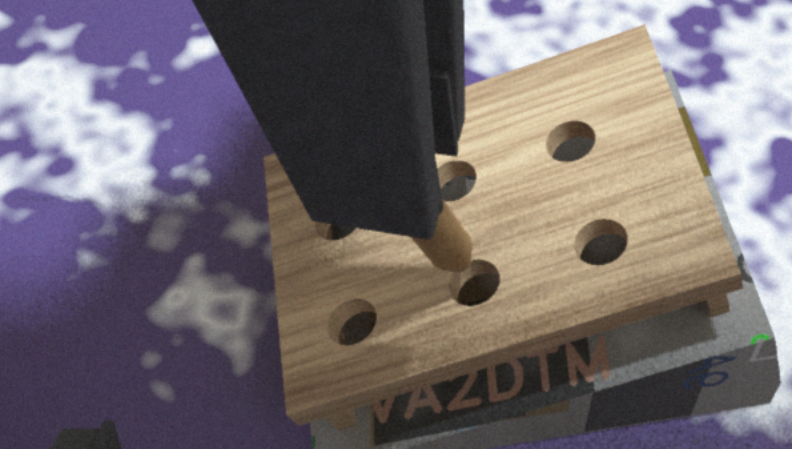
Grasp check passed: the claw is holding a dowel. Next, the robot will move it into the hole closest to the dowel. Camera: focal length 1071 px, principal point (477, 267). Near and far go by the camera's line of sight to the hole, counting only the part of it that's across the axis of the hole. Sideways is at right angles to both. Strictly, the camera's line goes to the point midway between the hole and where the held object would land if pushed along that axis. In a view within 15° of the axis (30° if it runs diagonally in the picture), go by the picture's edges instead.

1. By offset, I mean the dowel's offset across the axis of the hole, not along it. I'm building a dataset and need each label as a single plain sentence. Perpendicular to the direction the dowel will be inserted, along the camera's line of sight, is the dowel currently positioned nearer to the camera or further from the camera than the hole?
It is positioned further from the camera.
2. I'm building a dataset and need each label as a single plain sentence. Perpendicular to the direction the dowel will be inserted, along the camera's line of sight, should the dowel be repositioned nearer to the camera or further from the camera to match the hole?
It should be repositioned nearer to the camera.
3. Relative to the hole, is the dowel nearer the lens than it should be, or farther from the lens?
Farther
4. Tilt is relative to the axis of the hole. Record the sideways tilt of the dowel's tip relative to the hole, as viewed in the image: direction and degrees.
Right, 3°
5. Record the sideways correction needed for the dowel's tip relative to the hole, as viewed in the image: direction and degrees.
Left, 3°
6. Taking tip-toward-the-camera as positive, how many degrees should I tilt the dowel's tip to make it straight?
4 degrees
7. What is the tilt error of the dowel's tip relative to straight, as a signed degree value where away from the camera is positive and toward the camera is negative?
+4°
